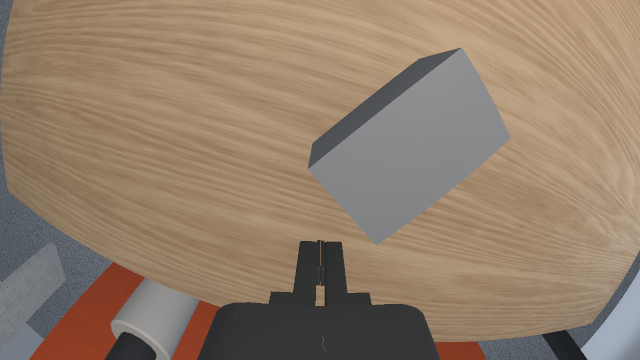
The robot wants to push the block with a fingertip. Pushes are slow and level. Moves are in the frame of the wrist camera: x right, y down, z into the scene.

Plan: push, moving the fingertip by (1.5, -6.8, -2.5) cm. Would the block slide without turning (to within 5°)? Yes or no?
No
